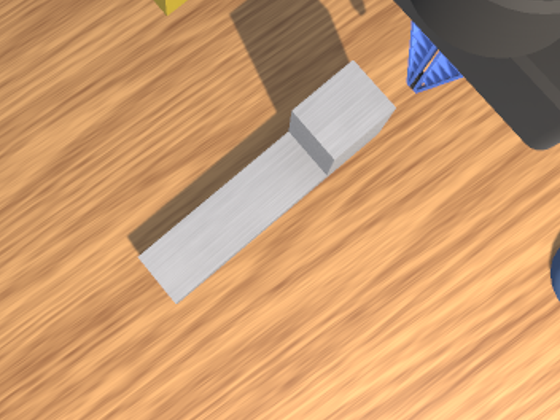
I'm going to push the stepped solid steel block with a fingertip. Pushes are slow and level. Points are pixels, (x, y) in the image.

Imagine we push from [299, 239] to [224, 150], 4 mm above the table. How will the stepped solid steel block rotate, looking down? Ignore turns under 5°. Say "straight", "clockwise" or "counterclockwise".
clockwise
